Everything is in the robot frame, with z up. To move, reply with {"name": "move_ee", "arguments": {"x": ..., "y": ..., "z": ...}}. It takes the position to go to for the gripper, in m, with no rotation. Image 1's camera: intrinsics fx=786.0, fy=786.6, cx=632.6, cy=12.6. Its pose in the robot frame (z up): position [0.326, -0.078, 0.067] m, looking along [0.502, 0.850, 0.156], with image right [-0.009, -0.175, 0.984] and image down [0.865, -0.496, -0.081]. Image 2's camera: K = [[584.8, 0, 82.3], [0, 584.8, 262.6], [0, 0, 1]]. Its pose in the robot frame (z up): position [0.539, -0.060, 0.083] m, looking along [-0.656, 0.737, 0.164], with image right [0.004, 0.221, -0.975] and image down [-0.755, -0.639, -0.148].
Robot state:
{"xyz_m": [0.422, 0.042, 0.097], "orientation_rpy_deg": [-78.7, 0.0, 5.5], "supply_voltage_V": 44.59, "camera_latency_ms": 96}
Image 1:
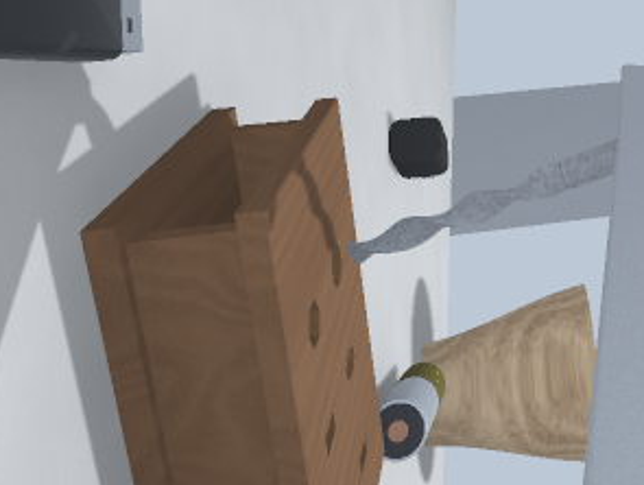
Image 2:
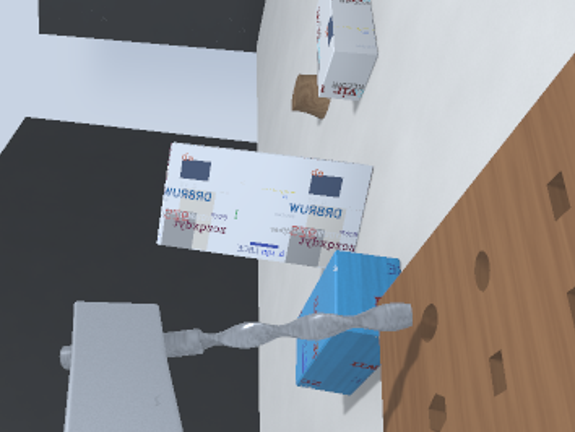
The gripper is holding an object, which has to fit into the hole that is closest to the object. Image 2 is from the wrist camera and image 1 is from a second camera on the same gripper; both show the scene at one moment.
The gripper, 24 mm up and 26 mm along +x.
{"name": "move_ee", "arguments": {"x": 0.448, "y": 0.042, "z": 0.121}}
